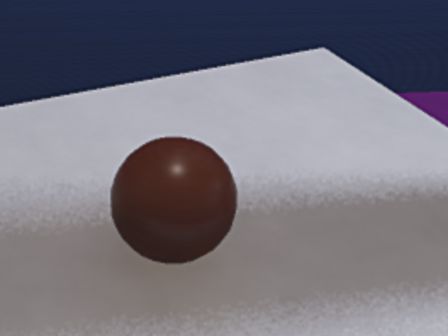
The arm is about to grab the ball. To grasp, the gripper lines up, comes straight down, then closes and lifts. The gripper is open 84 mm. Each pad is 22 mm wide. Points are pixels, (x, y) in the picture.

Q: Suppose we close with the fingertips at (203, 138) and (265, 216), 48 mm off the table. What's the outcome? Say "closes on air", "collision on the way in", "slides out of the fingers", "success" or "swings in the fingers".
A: slides out of the fingers
